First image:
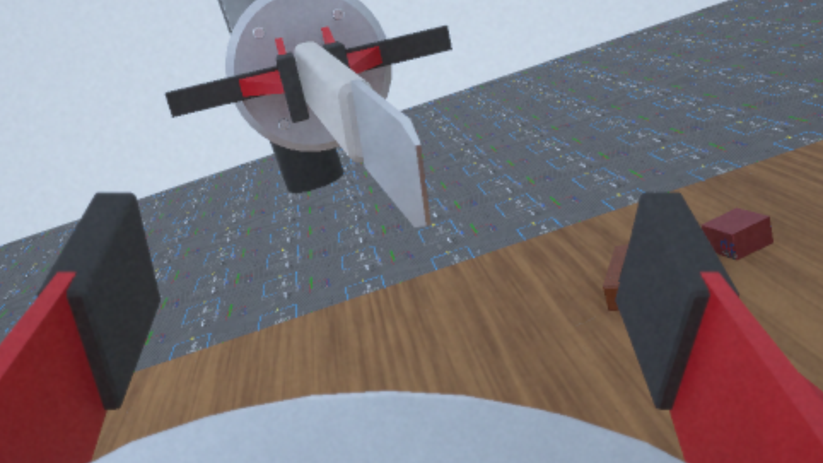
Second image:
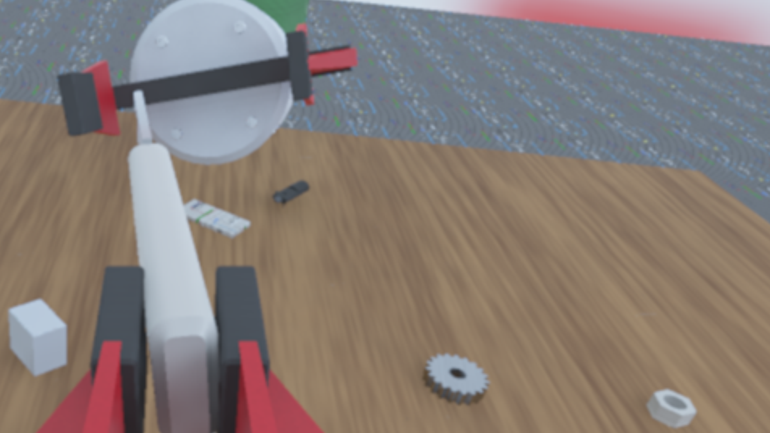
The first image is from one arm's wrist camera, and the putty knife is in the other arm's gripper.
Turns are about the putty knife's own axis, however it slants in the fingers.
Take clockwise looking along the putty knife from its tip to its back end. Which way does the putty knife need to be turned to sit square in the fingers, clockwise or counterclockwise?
Counterclockwise
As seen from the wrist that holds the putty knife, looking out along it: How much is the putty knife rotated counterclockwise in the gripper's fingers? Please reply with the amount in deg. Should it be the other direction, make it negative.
4
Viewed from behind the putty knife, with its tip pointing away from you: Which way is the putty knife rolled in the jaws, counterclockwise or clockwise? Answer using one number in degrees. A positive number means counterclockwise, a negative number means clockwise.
4
